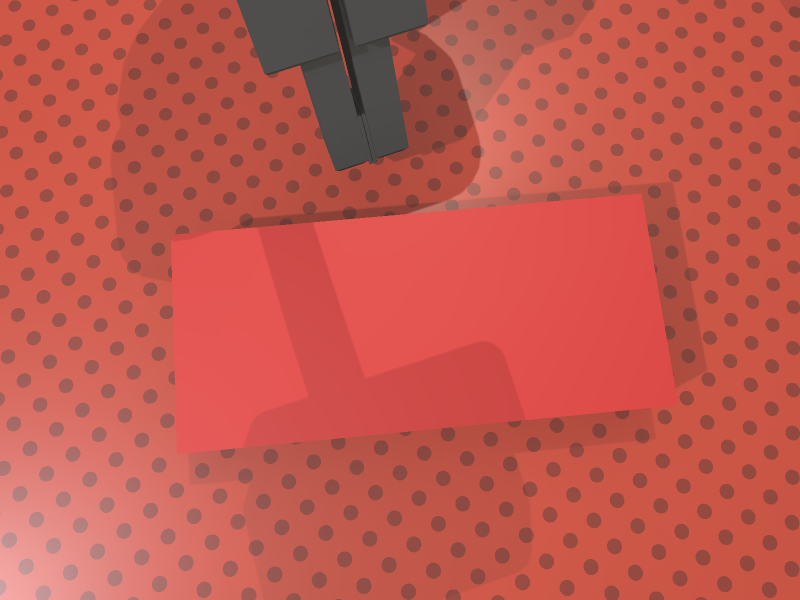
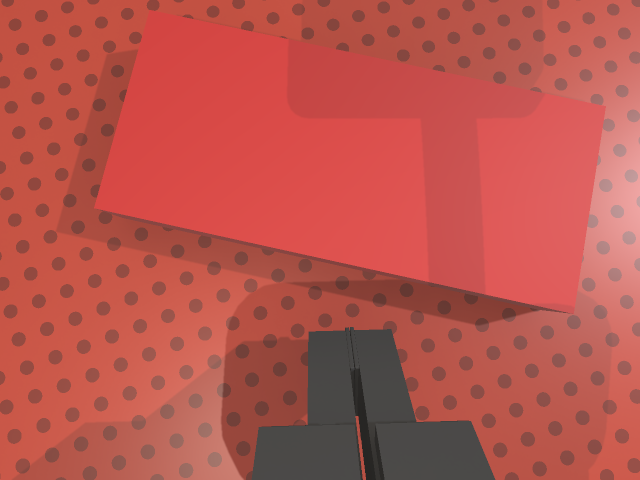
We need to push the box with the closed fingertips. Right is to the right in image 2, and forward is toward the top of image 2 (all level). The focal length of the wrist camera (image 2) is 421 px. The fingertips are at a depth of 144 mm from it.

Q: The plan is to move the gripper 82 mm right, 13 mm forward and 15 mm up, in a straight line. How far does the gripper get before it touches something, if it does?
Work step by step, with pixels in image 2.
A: Path of the gripper's tip: [349, 350] to [617, 316]
Height above the table: 15 mm to 30 mm
Nothing is in the way.
Answer: All the way
